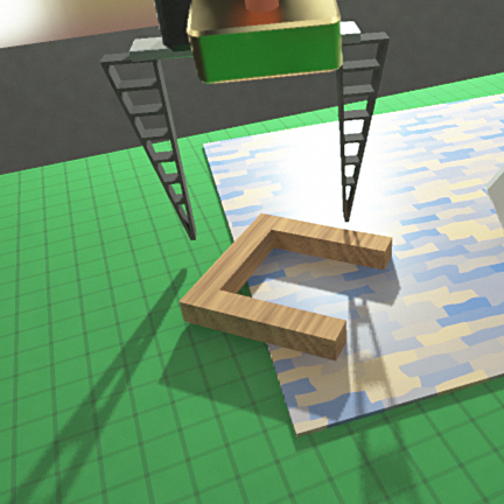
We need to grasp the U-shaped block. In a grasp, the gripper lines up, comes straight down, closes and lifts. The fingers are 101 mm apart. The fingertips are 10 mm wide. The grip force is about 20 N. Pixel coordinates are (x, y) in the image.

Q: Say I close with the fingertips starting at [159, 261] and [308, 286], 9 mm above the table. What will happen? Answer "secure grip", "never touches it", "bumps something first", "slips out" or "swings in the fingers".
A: secure grip
